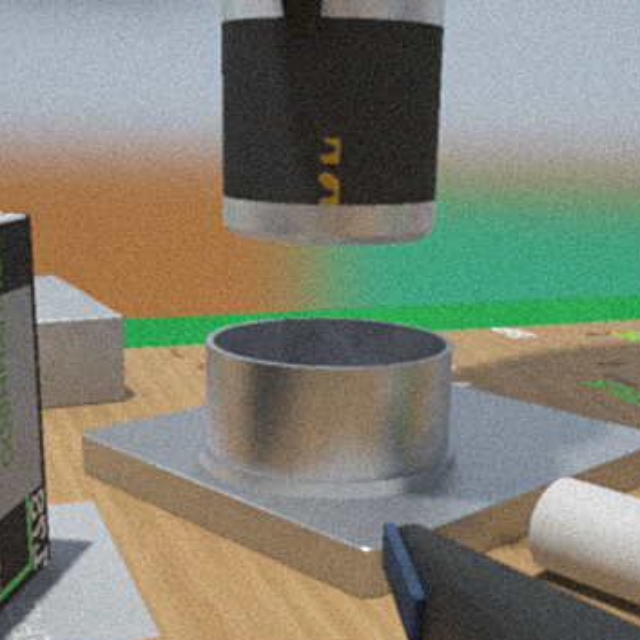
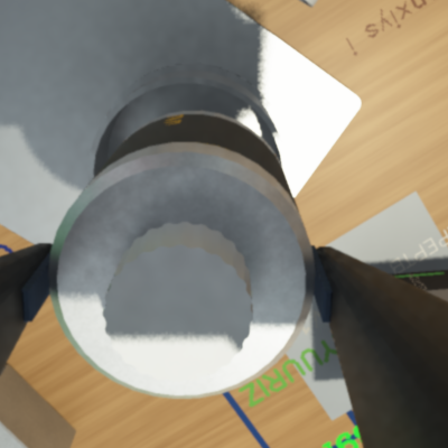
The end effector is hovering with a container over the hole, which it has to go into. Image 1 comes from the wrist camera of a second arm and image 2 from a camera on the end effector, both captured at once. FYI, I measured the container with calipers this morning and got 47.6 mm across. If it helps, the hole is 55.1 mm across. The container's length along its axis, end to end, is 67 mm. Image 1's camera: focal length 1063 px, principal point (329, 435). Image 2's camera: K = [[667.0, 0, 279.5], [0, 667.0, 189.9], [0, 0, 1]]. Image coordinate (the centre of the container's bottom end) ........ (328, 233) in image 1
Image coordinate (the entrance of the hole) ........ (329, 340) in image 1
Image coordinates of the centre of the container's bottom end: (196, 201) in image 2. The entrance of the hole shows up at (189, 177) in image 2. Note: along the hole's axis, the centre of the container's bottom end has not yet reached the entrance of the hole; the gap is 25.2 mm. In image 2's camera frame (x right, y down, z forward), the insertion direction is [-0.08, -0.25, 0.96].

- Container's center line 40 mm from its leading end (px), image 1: (332, 46)
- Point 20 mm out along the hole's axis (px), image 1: (331, 255)
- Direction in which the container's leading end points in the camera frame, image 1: [-0.02, 0.96, 0.29]
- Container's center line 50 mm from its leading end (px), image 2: (185, 275)
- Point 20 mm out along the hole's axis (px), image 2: (185, 195)
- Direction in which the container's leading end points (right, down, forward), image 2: [-0.08, -0.25, 0.96]
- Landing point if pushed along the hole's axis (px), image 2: (200, 178)
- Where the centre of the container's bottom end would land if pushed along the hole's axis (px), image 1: (326, 342)

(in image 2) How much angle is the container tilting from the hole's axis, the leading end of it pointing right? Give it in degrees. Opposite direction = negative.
0.0

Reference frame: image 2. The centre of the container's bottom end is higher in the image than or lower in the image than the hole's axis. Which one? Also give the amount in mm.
Lower, 0.3 mm

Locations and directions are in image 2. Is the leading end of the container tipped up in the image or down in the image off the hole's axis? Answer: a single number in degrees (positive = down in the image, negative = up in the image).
-0.2

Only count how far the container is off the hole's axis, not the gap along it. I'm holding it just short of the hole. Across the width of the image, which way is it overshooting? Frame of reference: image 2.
To the right.

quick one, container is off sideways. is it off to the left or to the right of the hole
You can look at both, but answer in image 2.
to the right
